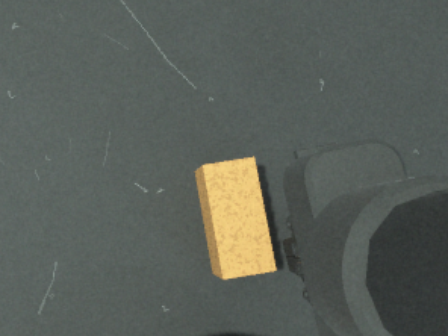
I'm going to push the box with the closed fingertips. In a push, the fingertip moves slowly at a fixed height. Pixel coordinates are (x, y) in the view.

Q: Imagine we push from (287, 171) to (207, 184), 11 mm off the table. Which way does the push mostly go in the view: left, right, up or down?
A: left

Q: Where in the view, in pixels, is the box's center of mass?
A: (232, 217)

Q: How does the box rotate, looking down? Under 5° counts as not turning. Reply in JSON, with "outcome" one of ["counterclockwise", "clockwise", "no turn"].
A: {"outcome": "counterclockwise"}
